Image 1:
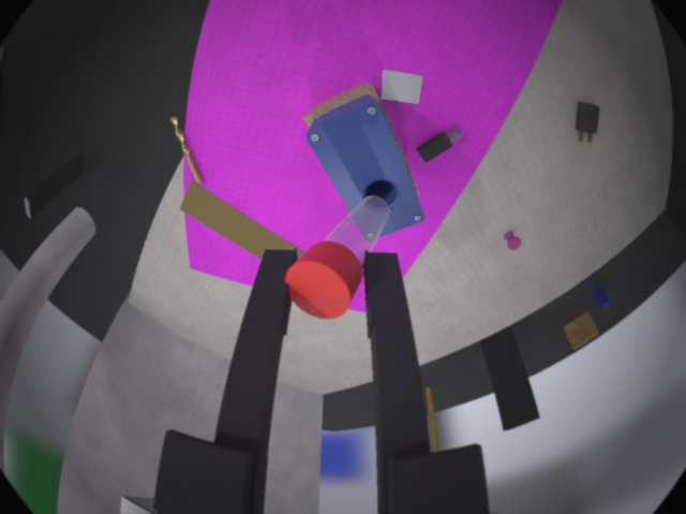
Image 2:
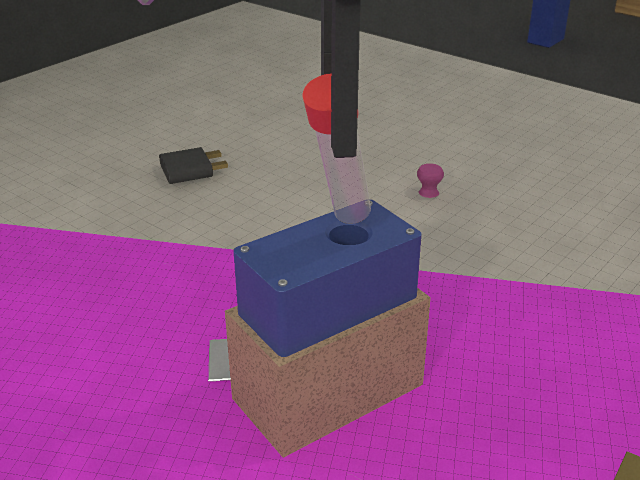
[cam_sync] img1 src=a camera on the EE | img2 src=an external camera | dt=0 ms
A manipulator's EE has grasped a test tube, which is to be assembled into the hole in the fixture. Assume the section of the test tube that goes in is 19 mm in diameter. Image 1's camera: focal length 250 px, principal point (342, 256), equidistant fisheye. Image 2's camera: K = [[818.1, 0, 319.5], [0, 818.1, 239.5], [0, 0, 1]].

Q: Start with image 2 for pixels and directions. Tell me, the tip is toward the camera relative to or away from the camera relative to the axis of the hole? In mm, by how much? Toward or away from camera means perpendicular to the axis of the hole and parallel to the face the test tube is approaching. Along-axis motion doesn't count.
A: 6.1 mm toward

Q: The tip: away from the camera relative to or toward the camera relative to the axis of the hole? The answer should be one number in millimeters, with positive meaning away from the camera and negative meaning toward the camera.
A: -6.1

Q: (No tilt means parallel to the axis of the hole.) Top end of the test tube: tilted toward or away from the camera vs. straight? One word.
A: toward

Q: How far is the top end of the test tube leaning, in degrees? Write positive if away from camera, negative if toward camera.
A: -21°

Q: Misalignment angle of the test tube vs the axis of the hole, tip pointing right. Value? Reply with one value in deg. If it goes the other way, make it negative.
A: 8

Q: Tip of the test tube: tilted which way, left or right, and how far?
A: 8° to the right

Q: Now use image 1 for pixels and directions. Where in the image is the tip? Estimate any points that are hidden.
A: (374, 210)

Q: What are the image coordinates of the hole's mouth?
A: (381, 196)

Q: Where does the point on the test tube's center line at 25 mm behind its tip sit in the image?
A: (363, 225)

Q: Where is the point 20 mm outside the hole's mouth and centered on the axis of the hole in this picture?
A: (385, 212)

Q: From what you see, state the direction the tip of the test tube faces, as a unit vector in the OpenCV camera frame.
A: [0.33, -0.47, 0.82]

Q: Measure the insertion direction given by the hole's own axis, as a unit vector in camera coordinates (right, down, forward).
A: [0.01, -0.67, 0.74]

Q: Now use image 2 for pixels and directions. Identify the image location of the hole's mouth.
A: (348, 232)

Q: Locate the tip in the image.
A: (352, 210)

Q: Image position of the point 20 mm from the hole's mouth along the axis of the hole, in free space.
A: (349, 199)

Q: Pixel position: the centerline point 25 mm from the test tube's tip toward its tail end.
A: (346, 179)

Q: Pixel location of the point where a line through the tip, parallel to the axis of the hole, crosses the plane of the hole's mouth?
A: (352, 238)

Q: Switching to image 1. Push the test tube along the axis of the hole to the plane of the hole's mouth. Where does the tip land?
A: (371, 196)

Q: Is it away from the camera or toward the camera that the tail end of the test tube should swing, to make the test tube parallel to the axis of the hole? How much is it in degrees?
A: 17° away
